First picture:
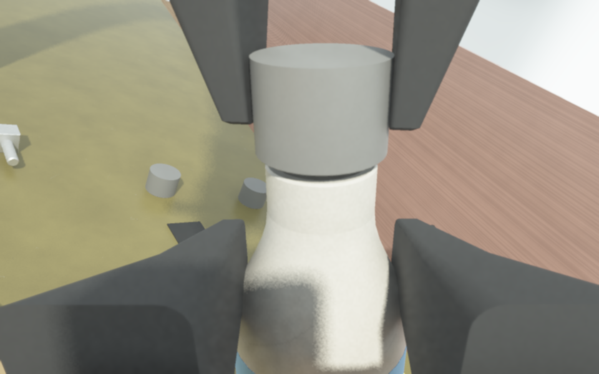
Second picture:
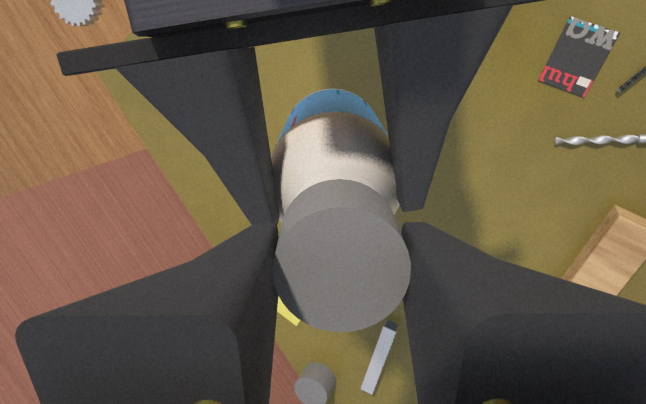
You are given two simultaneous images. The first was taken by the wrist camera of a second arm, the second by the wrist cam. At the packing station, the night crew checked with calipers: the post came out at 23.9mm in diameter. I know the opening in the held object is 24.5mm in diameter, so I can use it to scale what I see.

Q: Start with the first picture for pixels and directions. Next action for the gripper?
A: It's lined up and straight, so guide it straight on.
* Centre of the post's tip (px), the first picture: (321, 161)
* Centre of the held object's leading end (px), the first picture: (320, 149)
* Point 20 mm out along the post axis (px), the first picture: (321, 65)
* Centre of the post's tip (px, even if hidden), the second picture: (338, 230)
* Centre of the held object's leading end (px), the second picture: (338, 234)
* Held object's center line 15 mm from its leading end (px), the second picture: (340, 262)
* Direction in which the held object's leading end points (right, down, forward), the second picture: [0.00, -0.32, 0.95]
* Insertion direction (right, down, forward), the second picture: [0.01, -0.32, 0.95]
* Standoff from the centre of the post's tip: 2.6 mm
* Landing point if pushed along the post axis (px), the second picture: (338, 230)
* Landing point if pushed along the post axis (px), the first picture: (320, 160)
